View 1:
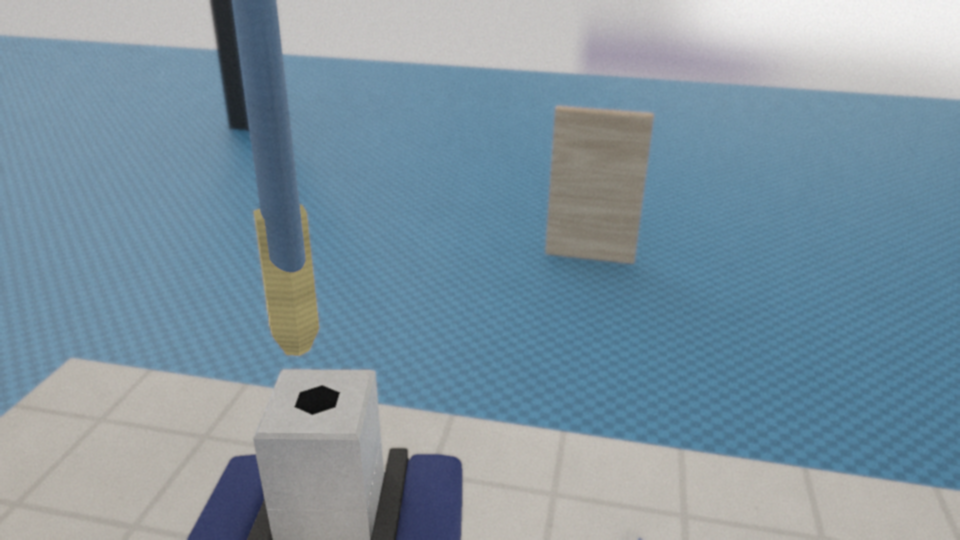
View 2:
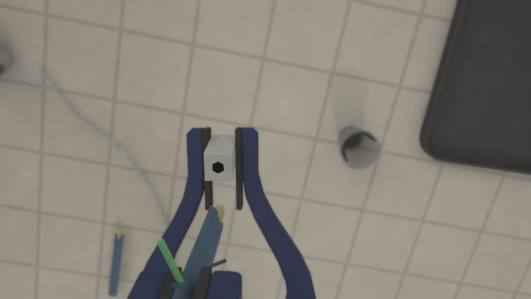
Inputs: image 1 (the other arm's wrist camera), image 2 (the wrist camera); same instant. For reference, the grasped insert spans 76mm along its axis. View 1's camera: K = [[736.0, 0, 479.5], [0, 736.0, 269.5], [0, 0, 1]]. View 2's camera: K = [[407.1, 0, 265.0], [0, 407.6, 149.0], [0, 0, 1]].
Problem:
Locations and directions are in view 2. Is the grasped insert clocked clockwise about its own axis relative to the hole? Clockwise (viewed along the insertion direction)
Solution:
No
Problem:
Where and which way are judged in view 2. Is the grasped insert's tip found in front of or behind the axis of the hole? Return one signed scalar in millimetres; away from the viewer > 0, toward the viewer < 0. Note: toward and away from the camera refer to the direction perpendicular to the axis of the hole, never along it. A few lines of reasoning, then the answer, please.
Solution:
View 2: tip at [219, 208], hole at [218, 167]
View 1: tip at [297, 349], hole at [317, 399]
Let g be the gap along the axis, d the offset away from view 2's camera, and s the offset to the right in view 2
s ≈ 4.4 mm
In view 2 it looks 12.4 mm out along the axis: 0.37 g + 0.93 d - 0.04 s = 12.4
In view 1 it looks 4.0 mm out along the axis: 0.79 g - 0.51 d - 0.34 s = 4.0
Solving: g = 12.5 mm, d = 8.6 mm
So: 8.6
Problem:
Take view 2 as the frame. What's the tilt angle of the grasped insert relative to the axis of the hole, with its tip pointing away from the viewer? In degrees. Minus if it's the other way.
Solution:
5
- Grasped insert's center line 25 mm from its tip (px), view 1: [255, 9]
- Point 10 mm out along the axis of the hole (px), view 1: [305, 312]
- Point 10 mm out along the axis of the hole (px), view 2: [214, 178]
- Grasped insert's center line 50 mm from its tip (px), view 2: [190, 293]
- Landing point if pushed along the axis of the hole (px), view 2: [223, 192]
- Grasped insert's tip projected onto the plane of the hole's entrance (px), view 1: [315, 470]
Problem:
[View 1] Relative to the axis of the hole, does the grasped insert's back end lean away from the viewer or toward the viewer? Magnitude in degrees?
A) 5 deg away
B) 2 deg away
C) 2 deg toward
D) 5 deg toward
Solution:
A
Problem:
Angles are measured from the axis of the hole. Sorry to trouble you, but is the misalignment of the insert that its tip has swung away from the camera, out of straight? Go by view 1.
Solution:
No
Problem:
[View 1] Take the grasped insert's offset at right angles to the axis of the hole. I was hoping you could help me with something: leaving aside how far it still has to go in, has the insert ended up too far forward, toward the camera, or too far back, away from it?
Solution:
forward
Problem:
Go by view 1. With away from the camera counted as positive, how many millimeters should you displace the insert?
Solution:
9.6 mm
